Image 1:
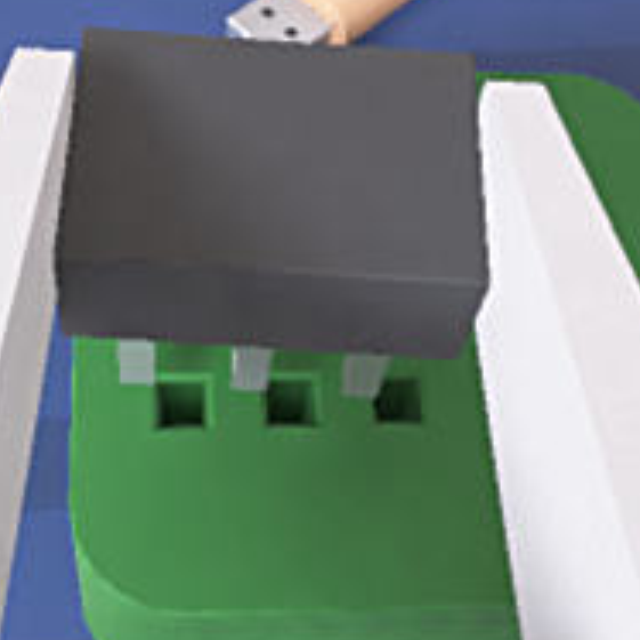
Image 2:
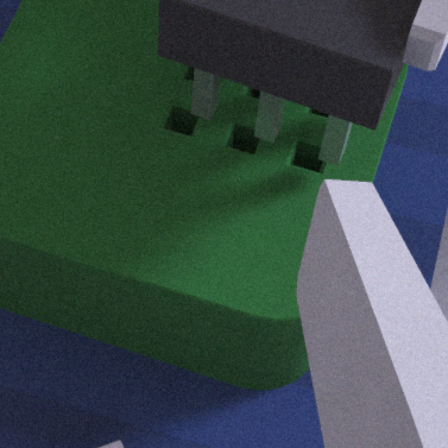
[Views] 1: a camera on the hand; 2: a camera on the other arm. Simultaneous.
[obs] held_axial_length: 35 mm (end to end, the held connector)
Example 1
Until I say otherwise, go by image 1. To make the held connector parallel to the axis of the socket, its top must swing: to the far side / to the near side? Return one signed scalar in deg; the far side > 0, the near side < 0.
0
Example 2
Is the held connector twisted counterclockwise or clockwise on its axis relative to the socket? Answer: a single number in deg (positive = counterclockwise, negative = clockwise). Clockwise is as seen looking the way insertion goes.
-5
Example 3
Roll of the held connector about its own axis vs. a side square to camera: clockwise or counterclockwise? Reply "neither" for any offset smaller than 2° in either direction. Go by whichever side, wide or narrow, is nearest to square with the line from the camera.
Counterclockwise
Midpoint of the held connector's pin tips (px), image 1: [250, 324]
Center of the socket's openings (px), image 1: [287, 350]
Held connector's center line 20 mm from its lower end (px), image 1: [264, 232]
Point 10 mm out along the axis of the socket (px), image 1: [296, 309]
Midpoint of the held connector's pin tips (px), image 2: [279, 106]
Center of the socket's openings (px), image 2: [254, 110]
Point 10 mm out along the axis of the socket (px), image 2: [259, 77]
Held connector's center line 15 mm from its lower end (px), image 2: [288, 53]
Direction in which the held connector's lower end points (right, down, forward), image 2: [0.05, 0.46, 0.89]
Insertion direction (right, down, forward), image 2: [0.05, 0.46, 0.89]
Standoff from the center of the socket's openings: 4.7 mm
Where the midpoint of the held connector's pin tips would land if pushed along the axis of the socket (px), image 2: [276, 121]
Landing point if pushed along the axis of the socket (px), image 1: [247, 343]
